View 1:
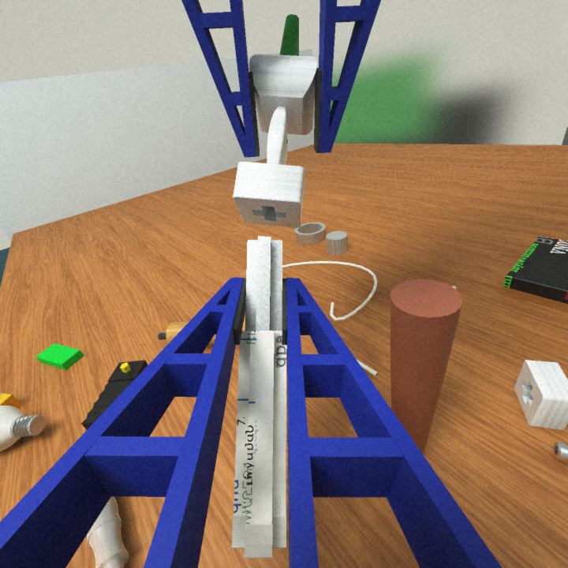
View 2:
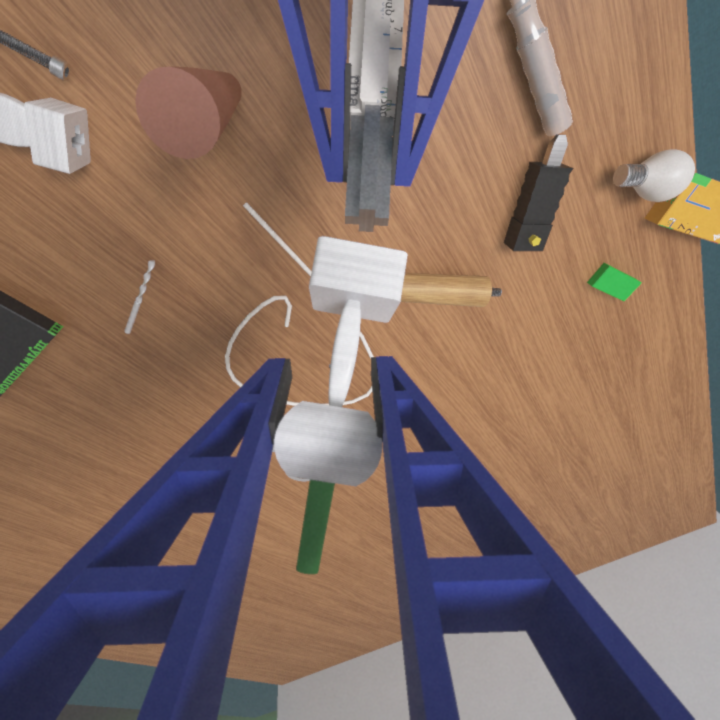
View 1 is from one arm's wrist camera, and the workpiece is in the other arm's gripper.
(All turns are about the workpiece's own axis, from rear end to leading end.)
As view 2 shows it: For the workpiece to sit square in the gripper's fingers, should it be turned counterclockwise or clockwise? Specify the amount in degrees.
3 deg counterclockwise

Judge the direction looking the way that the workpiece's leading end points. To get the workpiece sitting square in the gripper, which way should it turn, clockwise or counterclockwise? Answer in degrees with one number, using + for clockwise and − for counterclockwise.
-3

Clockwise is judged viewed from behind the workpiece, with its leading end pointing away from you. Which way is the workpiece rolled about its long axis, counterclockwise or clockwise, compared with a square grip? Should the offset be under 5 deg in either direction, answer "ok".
ok
